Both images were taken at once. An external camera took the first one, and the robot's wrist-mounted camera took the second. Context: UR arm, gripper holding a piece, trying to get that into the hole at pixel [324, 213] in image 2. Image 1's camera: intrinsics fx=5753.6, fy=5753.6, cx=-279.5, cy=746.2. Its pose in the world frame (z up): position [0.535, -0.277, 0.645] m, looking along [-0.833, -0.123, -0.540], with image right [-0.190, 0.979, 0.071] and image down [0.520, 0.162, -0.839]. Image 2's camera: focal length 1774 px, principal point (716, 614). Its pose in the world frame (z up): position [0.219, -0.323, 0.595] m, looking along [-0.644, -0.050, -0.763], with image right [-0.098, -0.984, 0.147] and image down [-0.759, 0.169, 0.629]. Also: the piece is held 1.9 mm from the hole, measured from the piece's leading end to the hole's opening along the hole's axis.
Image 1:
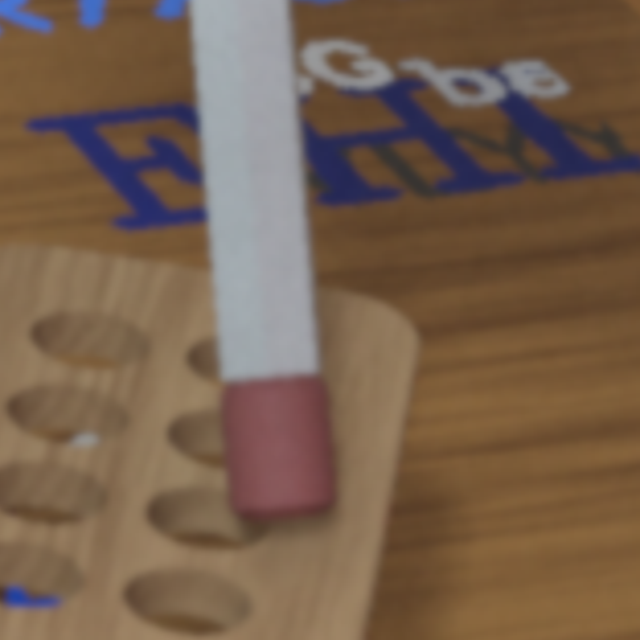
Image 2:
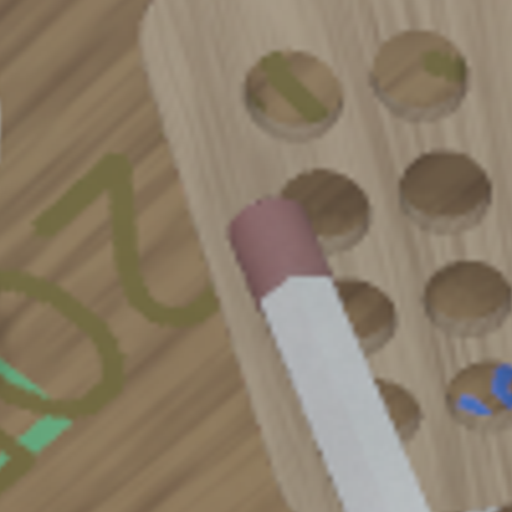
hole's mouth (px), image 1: (208, 518)
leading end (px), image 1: (284, 517)
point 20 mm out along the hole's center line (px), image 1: (238, 299)
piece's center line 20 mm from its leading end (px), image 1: (263, 268)
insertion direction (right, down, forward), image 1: [-0.07, 0.84, 0.54]
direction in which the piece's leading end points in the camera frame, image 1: [0.09, 0.99, 0.06]
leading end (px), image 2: (264, 219)
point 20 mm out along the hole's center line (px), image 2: (319, 303)
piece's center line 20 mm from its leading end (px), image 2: (325, 365)
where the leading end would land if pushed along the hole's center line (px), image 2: (265, 211)
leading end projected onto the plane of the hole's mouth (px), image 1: (281, 537)
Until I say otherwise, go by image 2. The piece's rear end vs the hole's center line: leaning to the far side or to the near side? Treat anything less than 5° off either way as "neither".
far side
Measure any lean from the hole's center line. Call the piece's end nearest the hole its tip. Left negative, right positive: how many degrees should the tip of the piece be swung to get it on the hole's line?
21.5°
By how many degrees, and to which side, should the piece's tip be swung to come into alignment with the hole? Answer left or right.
21.5 degrees, right
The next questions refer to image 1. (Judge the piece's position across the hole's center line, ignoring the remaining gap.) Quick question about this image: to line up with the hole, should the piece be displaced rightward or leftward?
It should be displaced leftward.
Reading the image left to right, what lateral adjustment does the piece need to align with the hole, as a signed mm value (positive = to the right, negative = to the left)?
-6 mm
